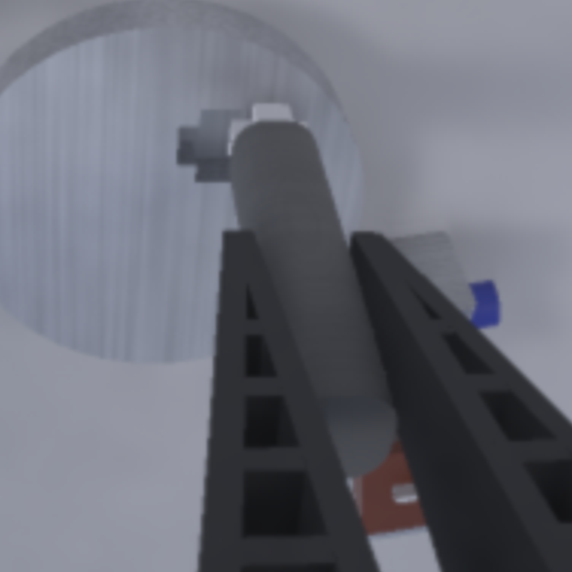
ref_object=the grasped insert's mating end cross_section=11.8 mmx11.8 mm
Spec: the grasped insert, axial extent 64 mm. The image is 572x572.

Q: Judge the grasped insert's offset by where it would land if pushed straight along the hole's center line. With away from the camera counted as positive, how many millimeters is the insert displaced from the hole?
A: -1.0 mm
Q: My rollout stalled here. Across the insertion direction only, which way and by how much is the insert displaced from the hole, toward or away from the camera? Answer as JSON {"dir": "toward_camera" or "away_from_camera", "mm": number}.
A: {"dir": "toward_camera", "mm": 1.0}
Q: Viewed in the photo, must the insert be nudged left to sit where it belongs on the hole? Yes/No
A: Yes
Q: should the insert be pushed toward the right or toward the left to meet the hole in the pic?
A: toward the left
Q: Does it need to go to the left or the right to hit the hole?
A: left
